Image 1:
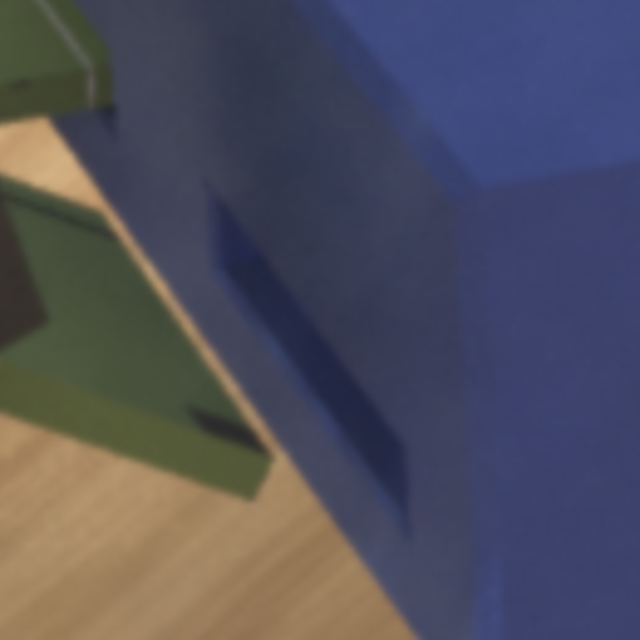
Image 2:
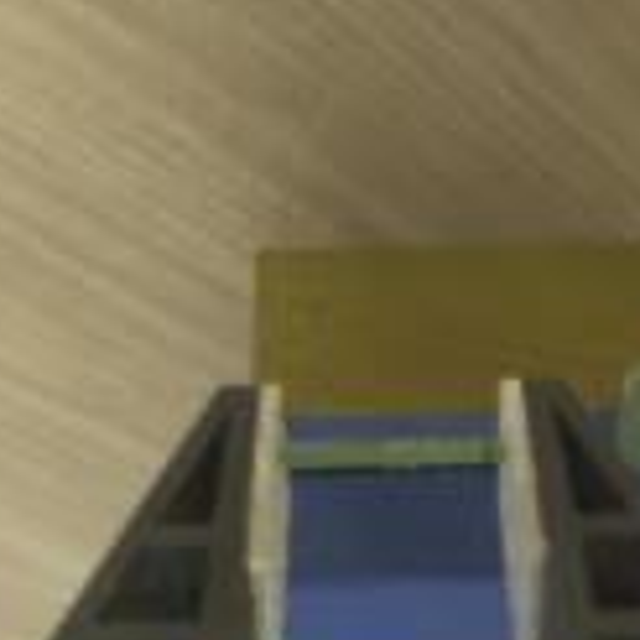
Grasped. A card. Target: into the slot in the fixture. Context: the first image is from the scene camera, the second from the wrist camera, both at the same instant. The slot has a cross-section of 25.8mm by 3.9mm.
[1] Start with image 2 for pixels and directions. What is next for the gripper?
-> Tilt the card's tail end 32° away from the viewer, pivoting on its leading end. Shift the card 1.6 mm away from the viewer. Then push it straight in.
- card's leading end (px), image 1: (178, 353)
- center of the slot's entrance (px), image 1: (305, 356)
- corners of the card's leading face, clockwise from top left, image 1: (106, 212), (279, 459), (255, 503), (83, 253)
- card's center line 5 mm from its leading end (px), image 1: (75, 316)
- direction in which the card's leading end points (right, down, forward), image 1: [0.78, 0.31, 0.55]
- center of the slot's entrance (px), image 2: (395, 458)
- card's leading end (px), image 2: (391, 447)
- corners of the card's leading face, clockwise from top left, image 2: (294, 441), (487, 436), (487, 453), (294, 458)
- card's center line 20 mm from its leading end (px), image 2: (392, 451)
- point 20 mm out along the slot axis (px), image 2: (392, 372)
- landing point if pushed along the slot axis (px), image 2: (391, 469)
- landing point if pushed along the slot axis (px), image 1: (306, 327)
